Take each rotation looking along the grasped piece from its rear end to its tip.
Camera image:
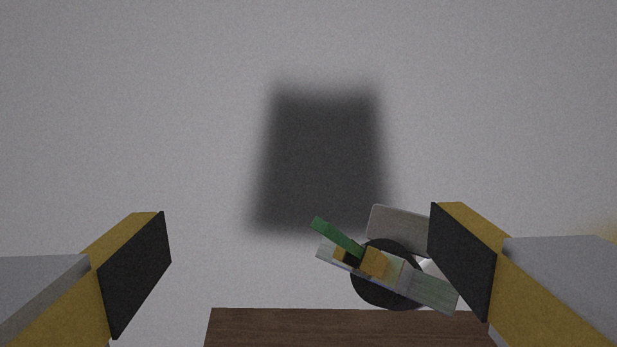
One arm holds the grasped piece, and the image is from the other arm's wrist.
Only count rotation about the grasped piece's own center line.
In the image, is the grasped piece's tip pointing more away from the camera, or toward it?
Toward
